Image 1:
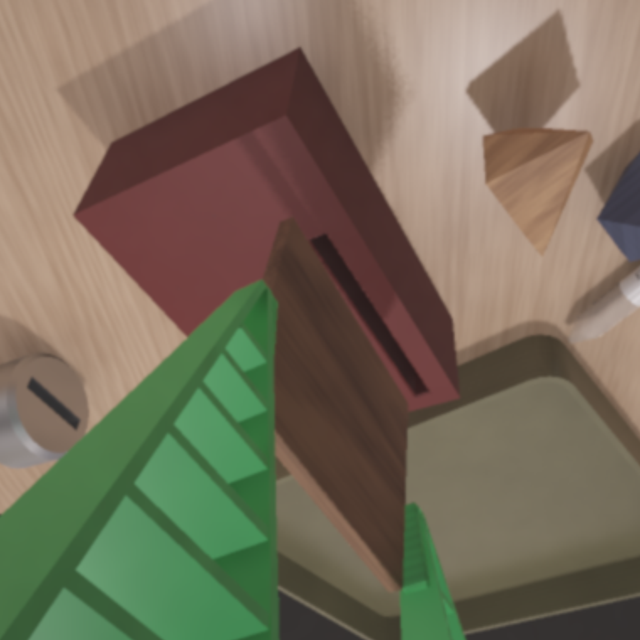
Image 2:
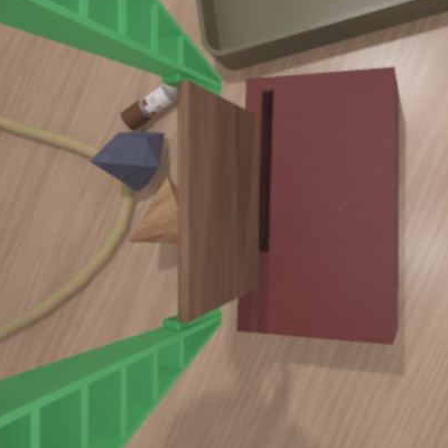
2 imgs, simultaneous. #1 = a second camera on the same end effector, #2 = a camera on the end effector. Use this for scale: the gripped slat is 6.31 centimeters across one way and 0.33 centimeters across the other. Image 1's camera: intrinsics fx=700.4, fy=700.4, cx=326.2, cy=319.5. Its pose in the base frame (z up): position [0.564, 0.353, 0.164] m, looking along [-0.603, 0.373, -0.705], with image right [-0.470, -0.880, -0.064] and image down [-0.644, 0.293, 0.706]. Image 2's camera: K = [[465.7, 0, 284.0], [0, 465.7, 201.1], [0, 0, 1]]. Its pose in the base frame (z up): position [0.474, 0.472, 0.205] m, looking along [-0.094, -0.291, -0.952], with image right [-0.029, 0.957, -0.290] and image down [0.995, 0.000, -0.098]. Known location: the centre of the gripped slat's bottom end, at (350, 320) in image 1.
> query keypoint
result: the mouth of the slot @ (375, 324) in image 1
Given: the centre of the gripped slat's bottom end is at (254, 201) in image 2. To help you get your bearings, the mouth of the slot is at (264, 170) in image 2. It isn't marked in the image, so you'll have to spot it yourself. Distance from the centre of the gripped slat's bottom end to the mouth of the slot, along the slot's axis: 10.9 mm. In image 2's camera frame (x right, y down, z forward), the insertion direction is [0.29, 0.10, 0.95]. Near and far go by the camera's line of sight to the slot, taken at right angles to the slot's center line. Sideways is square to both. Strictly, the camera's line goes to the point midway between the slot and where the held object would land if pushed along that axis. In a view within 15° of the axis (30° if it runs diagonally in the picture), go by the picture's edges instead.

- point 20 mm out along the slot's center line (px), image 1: (374, 382)
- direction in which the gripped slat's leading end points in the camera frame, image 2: [0.29, 0.00, 0.96]
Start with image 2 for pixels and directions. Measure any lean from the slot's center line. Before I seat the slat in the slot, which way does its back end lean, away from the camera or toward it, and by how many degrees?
Toward the camera, by 2 degrees.
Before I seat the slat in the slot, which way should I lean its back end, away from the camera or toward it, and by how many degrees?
Away from the camera, by 2 degrees.
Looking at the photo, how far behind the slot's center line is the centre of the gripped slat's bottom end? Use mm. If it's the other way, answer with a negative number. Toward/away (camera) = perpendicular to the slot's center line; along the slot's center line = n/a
-4.9
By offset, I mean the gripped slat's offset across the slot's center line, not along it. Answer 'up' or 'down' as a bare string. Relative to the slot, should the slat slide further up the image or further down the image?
up
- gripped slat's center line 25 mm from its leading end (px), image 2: (227, 201)
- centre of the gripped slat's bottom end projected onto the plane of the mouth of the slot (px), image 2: (264, 204)
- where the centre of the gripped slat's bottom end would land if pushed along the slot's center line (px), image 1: (352, 290)
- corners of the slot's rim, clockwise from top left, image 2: (262, 91), (272, 90), (267, 252), (256, 251)
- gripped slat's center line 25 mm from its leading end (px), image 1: (340, 395)
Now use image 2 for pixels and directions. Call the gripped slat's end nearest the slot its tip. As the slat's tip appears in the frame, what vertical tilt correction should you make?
Tip tilted down
